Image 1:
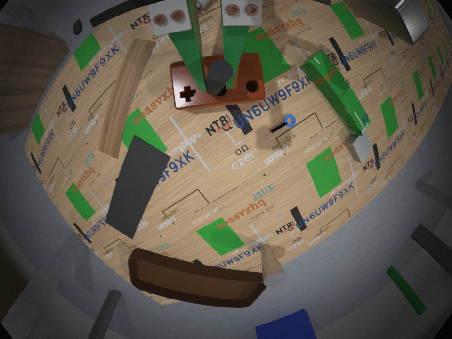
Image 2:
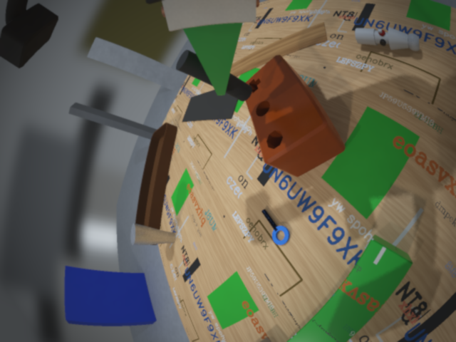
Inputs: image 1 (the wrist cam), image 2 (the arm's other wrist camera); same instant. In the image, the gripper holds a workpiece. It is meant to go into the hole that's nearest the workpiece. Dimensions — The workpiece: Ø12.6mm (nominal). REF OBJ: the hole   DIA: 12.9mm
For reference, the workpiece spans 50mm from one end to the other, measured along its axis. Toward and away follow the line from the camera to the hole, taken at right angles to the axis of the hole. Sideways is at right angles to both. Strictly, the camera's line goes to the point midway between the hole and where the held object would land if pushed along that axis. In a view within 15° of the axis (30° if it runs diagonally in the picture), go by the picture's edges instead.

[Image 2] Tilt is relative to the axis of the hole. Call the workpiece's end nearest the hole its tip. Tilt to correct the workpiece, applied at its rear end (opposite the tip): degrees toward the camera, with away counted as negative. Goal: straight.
-6°

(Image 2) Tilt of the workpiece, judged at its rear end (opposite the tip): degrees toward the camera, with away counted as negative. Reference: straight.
6°

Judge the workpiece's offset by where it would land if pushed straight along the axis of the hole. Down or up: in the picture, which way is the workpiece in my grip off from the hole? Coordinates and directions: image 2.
up

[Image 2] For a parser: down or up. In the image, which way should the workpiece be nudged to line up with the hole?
down

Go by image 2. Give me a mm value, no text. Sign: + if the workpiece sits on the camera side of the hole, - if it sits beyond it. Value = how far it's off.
-5.8

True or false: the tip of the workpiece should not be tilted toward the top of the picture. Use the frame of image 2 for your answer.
True

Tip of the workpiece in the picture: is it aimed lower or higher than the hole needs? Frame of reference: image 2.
higher
